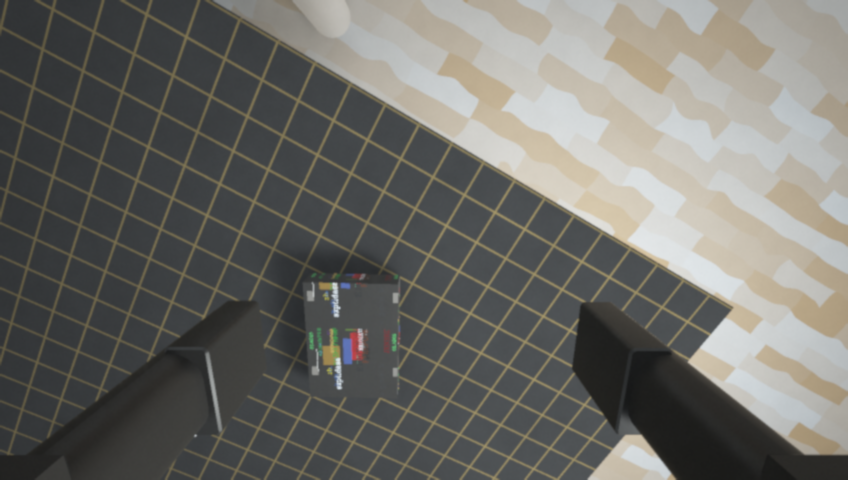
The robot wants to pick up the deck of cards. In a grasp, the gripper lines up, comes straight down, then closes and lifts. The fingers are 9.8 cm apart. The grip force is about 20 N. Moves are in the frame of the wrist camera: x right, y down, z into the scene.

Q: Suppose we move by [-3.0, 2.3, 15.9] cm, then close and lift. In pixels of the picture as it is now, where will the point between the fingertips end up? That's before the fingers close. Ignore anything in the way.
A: [383, 308]

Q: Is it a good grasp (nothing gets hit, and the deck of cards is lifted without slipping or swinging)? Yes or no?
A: No
